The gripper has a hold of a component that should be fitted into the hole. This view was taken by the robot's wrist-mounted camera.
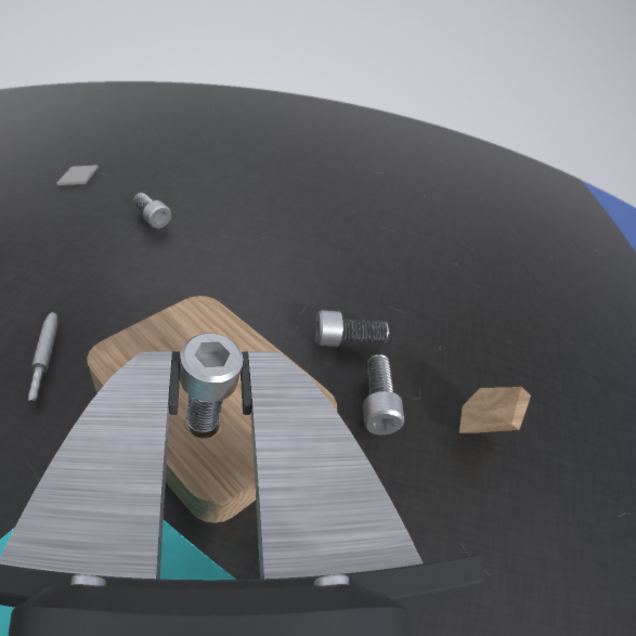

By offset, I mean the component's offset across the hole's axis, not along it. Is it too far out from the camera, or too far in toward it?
Too far in toward the camera, 5.2 mm.
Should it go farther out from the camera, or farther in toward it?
Farther out from the camera, 5.2 mm.
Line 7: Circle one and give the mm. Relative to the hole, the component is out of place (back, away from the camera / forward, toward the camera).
Forward, toward the camera, 5.2 mm
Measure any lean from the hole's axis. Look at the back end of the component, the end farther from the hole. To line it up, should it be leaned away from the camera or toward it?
Away
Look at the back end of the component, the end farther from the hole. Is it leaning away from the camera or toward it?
Toward it
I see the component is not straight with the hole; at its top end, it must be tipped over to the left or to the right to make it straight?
It must be tipped to the left.
